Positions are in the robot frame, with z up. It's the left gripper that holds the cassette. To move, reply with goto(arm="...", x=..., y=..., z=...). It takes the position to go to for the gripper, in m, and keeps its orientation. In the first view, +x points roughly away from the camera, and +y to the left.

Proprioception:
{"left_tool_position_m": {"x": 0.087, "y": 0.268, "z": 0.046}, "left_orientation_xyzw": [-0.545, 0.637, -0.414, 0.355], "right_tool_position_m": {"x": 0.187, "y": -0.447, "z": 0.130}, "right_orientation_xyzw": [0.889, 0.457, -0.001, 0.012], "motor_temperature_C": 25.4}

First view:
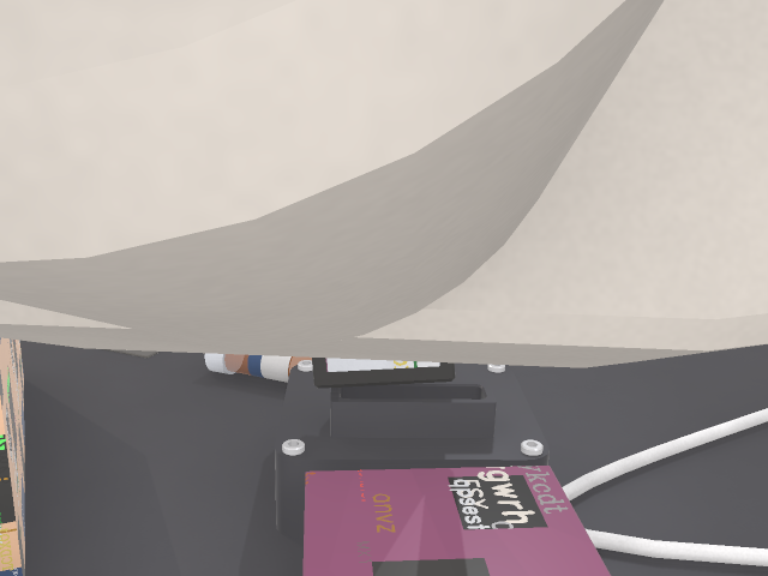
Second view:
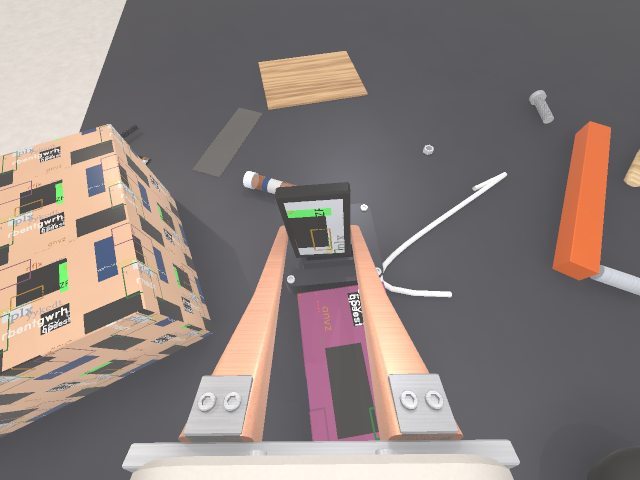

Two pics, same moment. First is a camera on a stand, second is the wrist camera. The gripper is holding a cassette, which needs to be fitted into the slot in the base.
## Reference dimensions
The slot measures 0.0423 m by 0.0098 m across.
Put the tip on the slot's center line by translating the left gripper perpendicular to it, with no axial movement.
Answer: goto(arm="left", x=0.088, y=0.260, z=0.046)
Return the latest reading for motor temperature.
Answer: 25.4 C
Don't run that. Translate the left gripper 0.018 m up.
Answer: goto(arm="left", x=0.087, y=0.268, z=0.064)
